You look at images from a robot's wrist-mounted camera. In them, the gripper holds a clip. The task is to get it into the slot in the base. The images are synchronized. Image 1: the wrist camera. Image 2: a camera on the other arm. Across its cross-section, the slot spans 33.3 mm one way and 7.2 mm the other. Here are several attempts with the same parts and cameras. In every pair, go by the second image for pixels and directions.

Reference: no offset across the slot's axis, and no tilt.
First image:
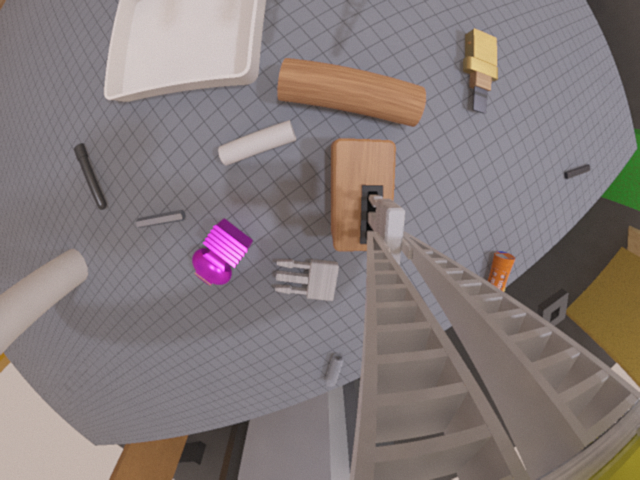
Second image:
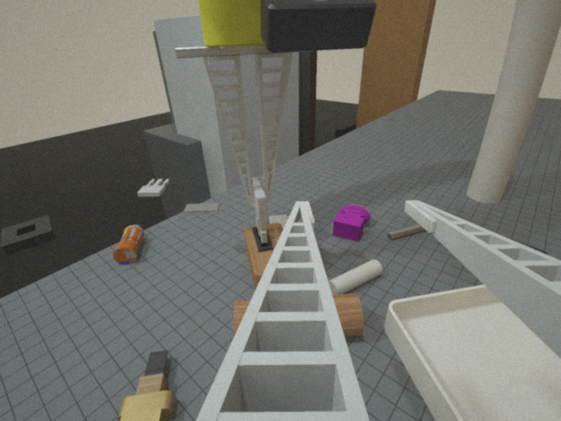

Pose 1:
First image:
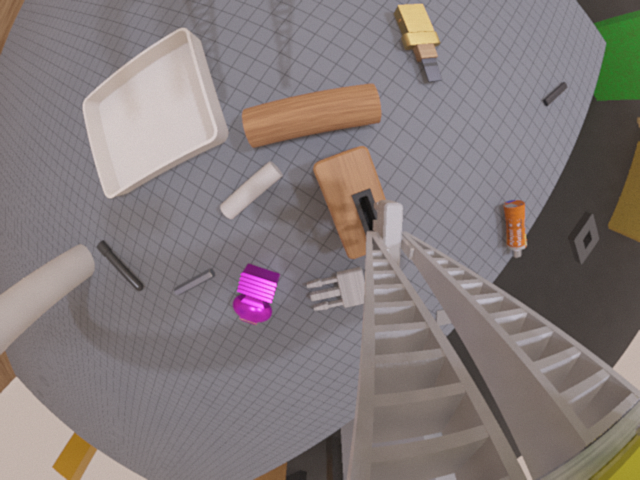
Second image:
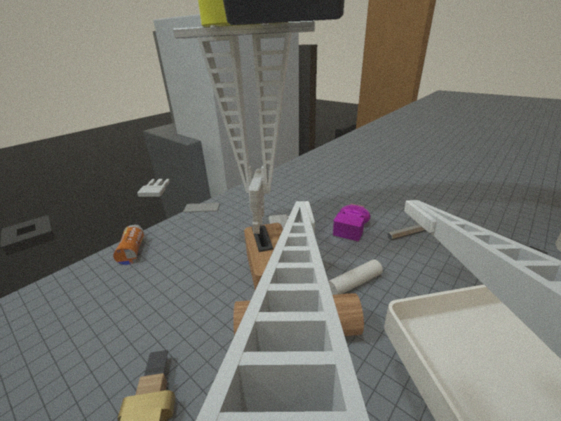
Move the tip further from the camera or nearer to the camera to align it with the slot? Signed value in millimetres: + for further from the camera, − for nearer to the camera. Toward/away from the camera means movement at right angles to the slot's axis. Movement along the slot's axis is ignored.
-1.1
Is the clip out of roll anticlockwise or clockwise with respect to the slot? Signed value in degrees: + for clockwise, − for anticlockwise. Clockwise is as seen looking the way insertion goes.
21
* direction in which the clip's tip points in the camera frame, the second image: [-0.02, 0.79, 0.61]

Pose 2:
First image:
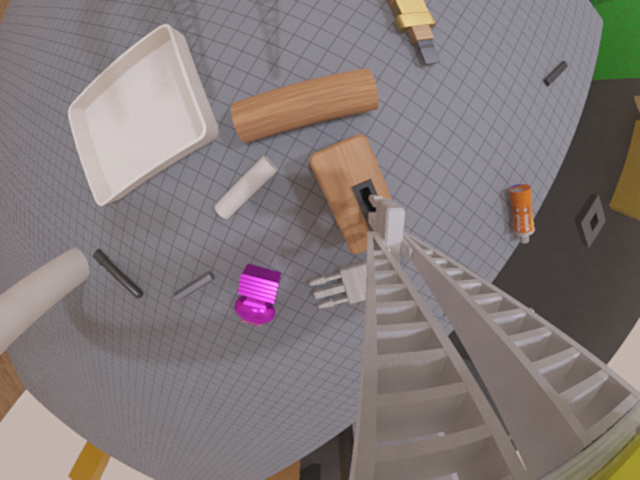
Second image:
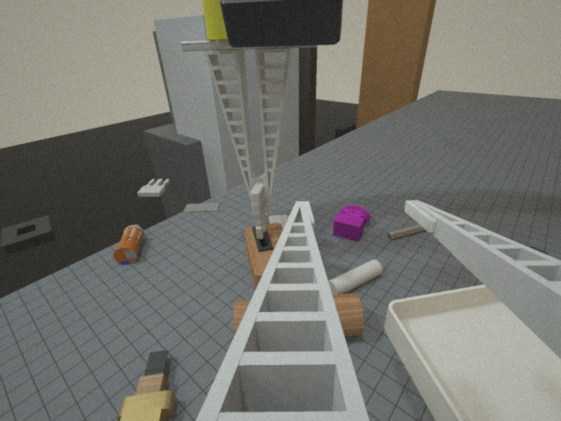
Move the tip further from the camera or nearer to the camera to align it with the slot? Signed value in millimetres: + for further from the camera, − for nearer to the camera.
-2.3
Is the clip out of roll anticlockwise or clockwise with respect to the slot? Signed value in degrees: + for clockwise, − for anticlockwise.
24
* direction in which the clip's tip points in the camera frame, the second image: [0.03, 0.86, 0.51]

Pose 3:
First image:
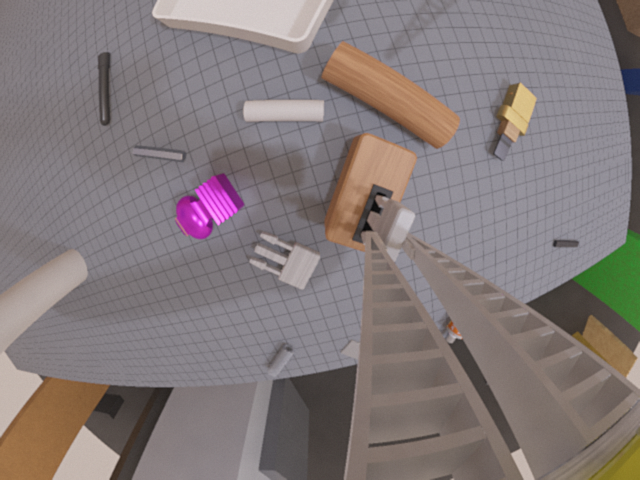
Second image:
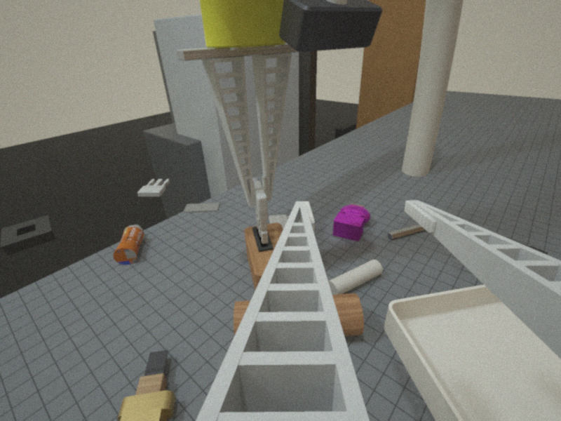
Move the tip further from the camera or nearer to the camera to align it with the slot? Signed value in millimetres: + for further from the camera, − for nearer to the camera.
-0.1
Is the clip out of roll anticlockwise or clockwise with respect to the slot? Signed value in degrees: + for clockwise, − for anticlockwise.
0
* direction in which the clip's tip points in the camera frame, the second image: [0.03, 0.86, 0.51]

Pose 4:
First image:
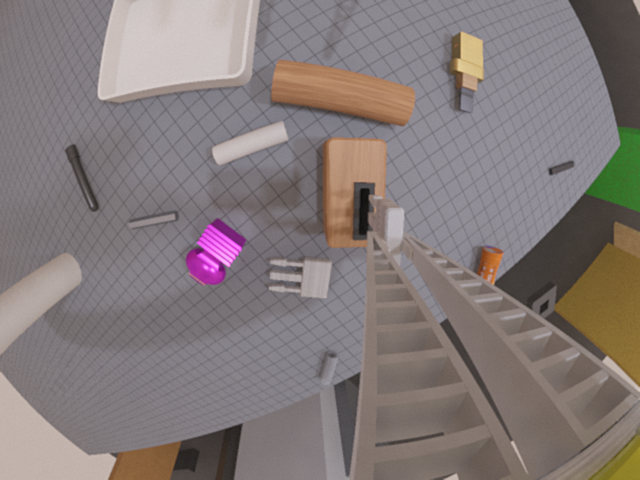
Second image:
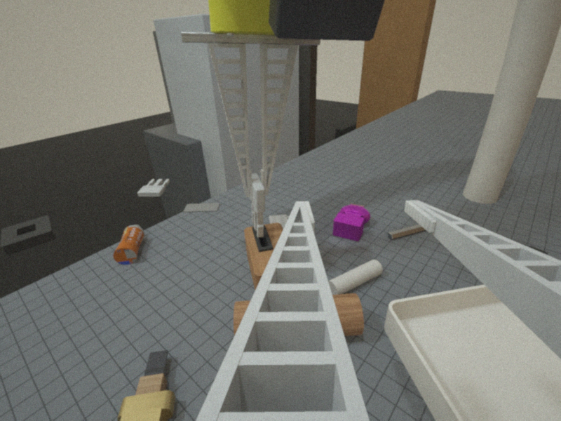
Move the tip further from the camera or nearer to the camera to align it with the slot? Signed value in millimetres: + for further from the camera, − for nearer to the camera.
-0.5
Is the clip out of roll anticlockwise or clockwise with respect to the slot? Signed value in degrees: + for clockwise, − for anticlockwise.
-1
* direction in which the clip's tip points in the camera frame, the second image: [-0.02, 0.87, 0.49]
